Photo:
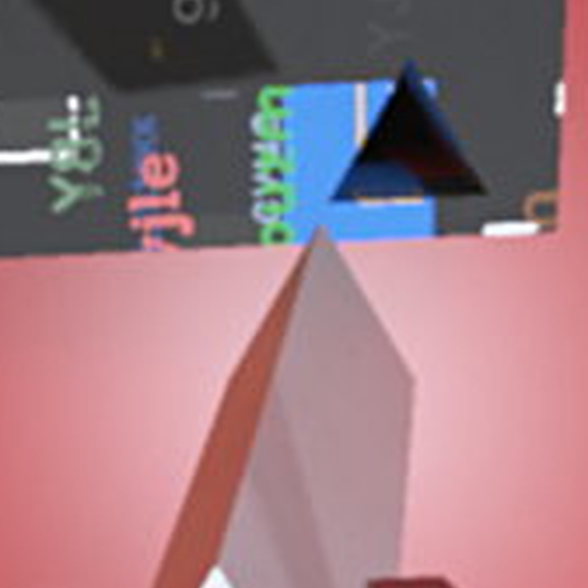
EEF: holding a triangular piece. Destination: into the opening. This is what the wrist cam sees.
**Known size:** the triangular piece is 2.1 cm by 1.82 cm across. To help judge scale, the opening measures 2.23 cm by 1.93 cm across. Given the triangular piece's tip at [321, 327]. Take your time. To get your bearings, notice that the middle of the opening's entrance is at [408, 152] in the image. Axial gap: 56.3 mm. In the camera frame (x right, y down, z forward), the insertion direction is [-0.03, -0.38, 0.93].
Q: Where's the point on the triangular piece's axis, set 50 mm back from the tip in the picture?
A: [282, 483]
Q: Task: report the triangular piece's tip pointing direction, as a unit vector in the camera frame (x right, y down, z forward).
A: [0.16, -0.38, 0.91]
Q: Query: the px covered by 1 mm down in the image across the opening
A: 7.4
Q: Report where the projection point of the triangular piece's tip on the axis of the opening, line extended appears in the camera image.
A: [491, 248]
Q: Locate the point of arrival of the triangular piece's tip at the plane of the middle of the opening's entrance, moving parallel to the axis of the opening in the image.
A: [271, 217]
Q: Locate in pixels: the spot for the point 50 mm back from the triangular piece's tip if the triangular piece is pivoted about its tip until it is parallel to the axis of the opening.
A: [390, 479]
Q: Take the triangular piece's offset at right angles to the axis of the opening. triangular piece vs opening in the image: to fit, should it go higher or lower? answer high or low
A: high
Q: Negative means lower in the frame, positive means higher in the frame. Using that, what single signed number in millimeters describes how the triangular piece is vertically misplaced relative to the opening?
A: -8.8 mm
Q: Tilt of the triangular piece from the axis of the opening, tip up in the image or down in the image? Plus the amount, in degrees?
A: Up, 1 degree
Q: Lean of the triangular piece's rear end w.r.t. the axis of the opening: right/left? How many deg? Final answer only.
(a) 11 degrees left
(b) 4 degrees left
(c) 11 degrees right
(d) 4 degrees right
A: a
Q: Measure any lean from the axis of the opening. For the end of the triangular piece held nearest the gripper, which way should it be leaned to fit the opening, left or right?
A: right
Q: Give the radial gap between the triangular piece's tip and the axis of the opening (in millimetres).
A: 20.4 mm
